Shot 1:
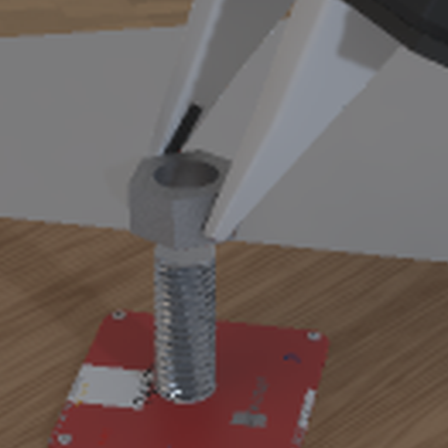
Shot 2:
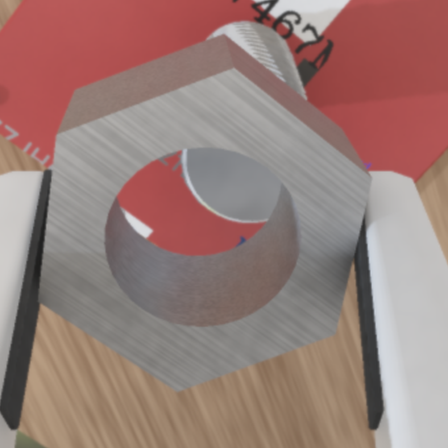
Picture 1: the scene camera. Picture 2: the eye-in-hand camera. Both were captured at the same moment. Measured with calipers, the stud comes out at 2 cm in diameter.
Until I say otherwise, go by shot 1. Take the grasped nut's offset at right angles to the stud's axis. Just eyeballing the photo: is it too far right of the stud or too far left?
It's too far right.
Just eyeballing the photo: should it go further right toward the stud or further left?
It should go further left.
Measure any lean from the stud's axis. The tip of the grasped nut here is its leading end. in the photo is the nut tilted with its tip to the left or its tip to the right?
right
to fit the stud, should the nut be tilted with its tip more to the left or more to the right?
left
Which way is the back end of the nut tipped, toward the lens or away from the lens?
Away from the lens
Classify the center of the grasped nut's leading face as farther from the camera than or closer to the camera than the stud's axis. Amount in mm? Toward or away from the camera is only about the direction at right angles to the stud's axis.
closer, 7.2 mm
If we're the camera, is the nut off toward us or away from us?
toward us
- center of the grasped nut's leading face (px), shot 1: (188, 223)
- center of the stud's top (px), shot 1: (185, 249)
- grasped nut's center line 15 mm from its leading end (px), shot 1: (186, 180)
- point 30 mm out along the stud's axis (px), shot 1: (184, 166)
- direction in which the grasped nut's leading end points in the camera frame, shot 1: [0.00, 0.90, 0.44]
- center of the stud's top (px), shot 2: (251, 161)
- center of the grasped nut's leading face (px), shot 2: (199, 180)
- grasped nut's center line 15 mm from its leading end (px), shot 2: (203, 232)
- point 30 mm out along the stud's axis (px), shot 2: (259, 259)
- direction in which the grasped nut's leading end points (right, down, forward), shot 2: [-0.09, -0.32, 0.94]
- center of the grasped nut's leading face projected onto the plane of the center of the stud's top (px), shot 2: (202, 144)
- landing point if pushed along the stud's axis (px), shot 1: (188, 261)
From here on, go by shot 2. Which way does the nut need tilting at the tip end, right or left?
Right
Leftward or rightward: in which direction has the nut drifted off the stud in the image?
Leftward
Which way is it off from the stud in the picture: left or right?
Left
